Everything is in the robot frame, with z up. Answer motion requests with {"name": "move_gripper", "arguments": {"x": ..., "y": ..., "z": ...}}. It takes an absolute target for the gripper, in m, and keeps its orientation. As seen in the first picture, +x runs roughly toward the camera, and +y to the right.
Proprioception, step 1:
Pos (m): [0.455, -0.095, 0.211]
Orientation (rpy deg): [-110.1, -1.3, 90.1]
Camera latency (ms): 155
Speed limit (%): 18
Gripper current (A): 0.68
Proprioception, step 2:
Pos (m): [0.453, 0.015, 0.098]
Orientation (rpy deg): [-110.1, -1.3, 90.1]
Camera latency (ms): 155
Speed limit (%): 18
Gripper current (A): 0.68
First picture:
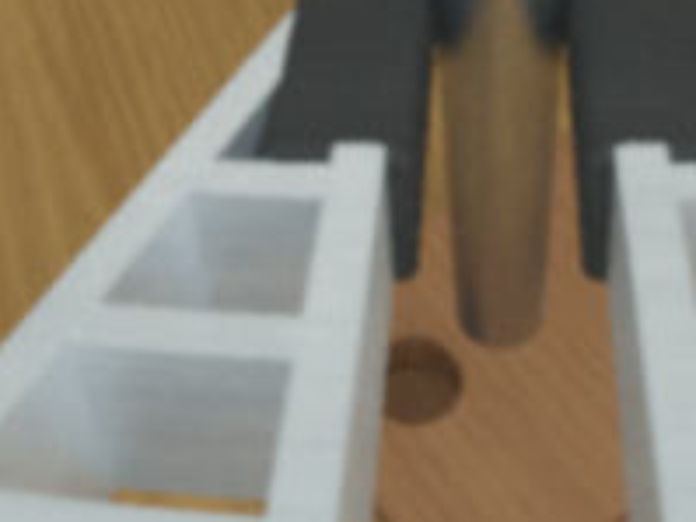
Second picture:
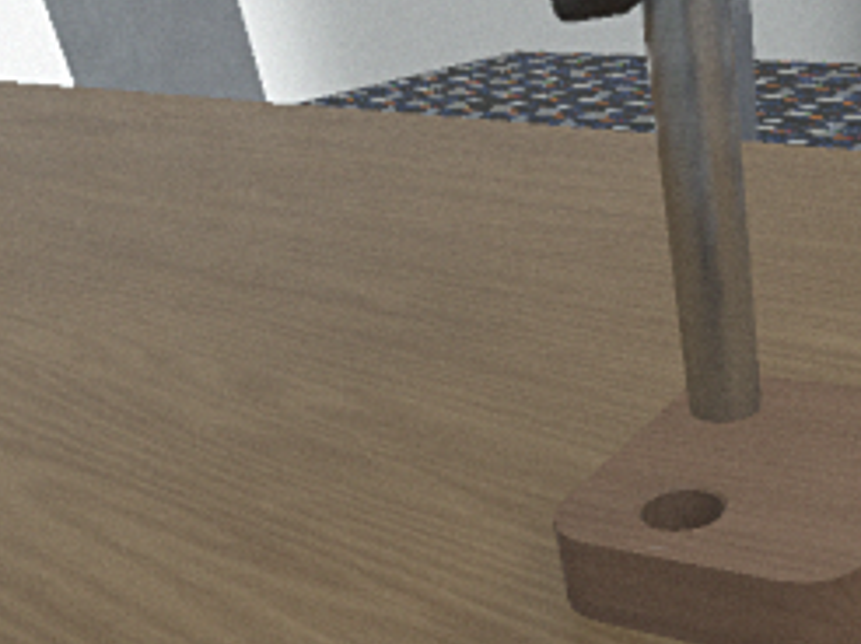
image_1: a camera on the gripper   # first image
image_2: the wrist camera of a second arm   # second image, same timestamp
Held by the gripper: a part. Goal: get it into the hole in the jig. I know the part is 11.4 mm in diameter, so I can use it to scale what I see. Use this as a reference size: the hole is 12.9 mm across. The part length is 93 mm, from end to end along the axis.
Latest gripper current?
0.68 A
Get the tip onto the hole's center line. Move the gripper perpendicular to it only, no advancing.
{"name": "move_gripper", "arguments": {"x": 0.458, "y": 0.004, "z": 0.098}}
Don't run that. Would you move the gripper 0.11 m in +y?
{"name": "move_gripper", "arguments": {"x": 0.453, "y": 0.125, "z": 0.098}}
